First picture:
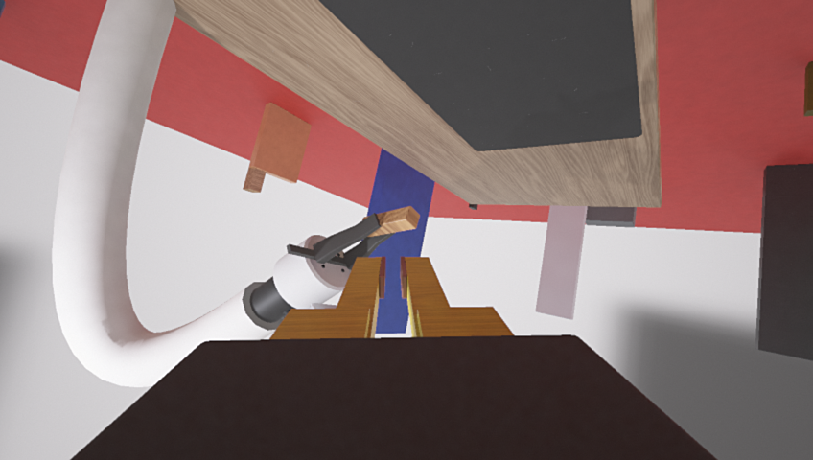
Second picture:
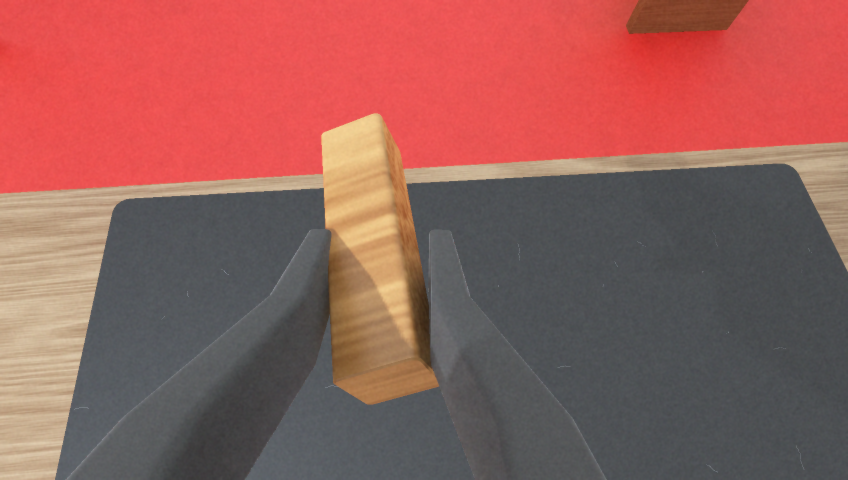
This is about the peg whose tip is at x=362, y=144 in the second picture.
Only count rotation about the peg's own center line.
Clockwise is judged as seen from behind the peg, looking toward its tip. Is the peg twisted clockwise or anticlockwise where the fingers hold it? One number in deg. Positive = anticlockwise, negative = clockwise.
+19
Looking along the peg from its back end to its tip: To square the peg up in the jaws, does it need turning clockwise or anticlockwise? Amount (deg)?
Clockwise, 19 degrees
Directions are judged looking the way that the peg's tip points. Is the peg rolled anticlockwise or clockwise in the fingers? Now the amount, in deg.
Anticlockwise, 19 degrees
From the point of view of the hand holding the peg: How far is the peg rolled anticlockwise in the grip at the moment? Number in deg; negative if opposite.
+19
